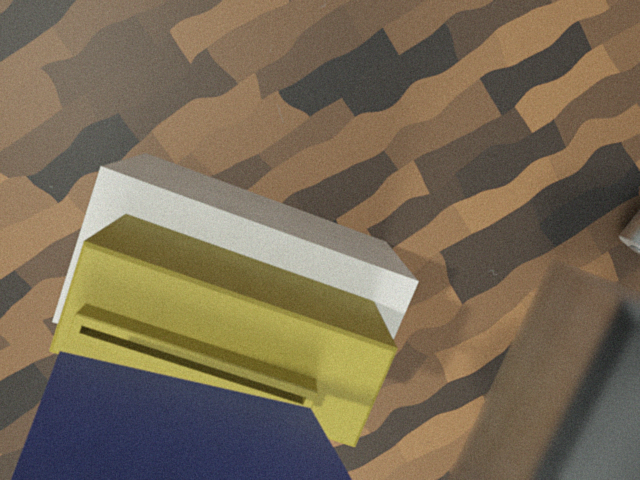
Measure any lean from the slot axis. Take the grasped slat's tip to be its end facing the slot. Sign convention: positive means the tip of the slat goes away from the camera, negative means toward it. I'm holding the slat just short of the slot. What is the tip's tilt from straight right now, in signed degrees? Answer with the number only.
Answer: 5

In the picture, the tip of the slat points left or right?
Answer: left

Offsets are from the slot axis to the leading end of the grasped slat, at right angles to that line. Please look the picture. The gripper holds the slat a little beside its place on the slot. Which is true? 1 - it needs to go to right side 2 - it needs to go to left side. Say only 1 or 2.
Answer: 2

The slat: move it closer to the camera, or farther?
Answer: Farther

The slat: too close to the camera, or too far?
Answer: Too close

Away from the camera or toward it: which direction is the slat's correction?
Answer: Away from the camera.
